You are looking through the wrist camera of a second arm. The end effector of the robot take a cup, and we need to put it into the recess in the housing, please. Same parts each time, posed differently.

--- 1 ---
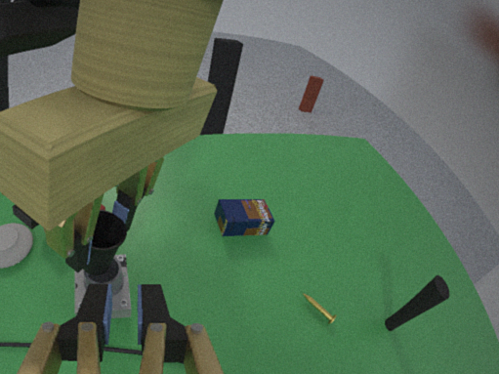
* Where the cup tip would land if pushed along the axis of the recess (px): (95, 266)

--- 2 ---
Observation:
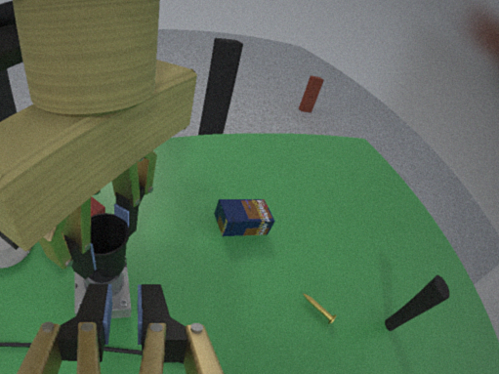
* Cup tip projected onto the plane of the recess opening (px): (110, 267)
